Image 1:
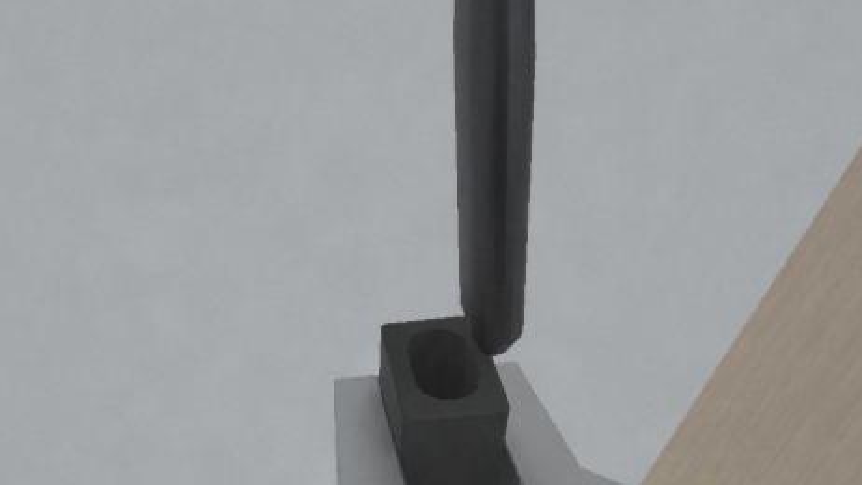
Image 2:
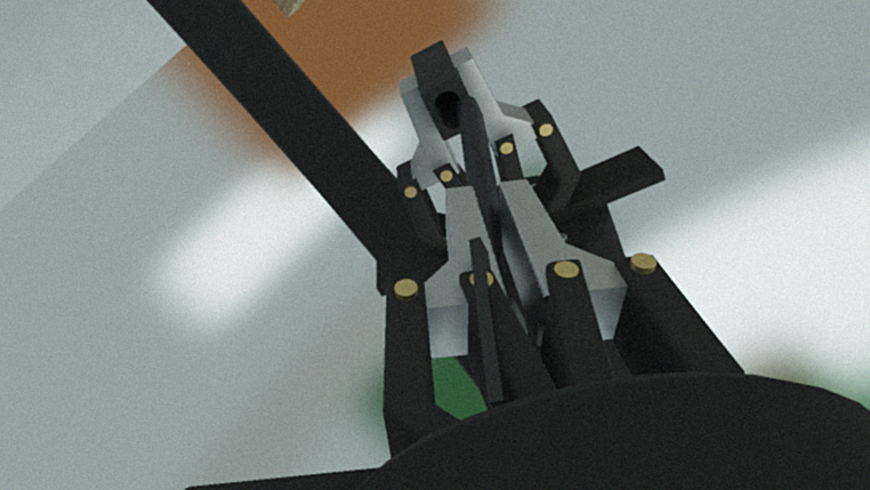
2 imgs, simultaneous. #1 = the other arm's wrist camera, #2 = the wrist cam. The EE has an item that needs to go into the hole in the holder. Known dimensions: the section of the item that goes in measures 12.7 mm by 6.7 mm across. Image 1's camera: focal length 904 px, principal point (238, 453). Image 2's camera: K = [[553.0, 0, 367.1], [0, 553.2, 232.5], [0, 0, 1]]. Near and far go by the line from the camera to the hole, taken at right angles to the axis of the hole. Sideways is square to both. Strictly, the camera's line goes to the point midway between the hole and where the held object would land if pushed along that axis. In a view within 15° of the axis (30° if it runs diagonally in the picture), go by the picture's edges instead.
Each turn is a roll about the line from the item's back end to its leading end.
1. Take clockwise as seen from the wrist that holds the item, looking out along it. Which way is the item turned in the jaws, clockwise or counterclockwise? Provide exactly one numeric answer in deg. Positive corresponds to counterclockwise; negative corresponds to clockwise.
+21.9
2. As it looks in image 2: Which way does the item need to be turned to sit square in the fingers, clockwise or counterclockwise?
clockwise
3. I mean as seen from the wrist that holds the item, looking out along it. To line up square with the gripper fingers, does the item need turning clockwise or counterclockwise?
clockwise
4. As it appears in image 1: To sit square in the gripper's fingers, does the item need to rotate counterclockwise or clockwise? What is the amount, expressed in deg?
clockwise, 21.9°
